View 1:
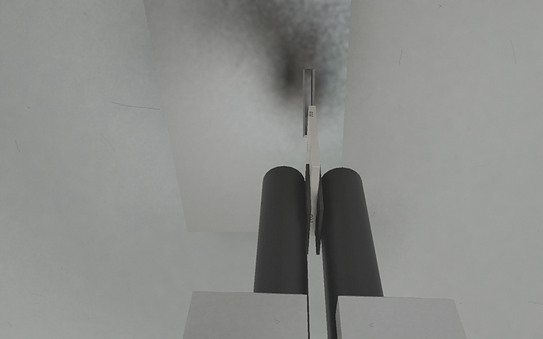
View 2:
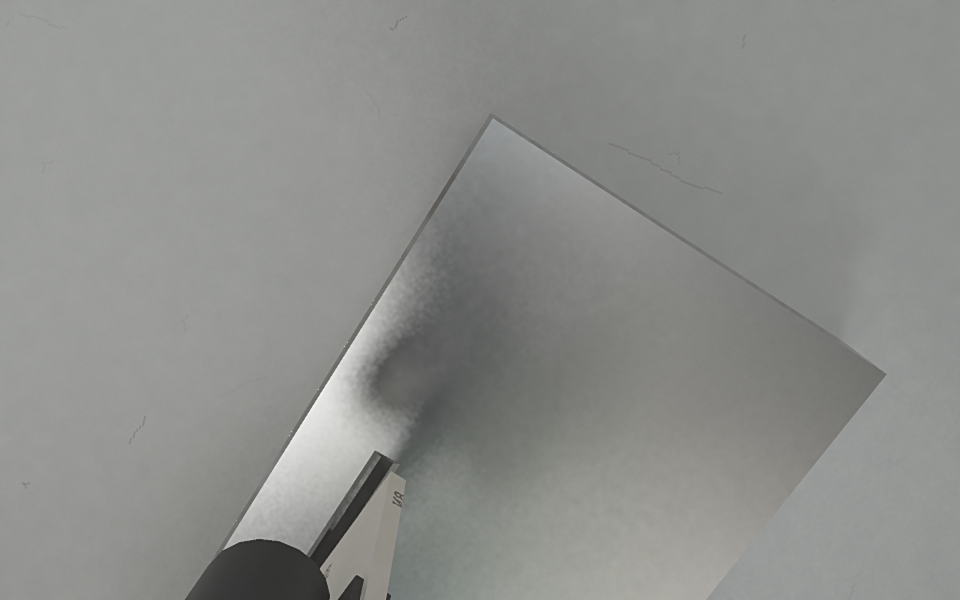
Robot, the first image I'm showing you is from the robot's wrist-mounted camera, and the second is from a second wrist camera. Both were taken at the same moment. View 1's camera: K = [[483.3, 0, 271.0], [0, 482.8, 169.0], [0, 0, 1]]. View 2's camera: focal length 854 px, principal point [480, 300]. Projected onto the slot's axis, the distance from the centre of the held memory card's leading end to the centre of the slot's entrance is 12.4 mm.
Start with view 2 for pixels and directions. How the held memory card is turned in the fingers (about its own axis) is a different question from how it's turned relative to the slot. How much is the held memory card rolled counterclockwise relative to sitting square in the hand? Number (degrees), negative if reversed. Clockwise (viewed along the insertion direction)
0
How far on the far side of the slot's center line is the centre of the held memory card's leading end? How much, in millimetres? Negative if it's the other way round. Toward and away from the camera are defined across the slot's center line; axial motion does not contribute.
-5.2
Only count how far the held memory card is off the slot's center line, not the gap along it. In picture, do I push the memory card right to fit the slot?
No
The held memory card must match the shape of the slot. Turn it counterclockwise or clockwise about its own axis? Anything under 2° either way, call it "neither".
counterclockwise
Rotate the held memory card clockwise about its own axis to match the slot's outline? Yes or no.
no
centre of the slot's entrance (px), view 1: [308, 104]
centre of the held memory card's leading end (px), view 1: [310, 138]
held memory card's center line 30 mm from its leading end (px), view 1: [313, 198]
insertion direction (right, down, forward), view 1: [0.04, -0.59, 0.81]
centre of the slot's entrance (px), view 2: [339, 530]
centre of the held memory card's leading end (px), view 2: [344, 549]
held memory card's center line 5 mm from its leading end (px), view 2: [337, 572]
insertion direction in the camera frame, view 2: [-0.01, -0.26, 0.97]
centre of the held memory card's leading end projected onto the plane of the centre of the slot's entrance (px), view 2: [357, 499]
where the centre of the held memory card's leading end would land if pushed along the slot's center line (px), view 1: [309, 119]
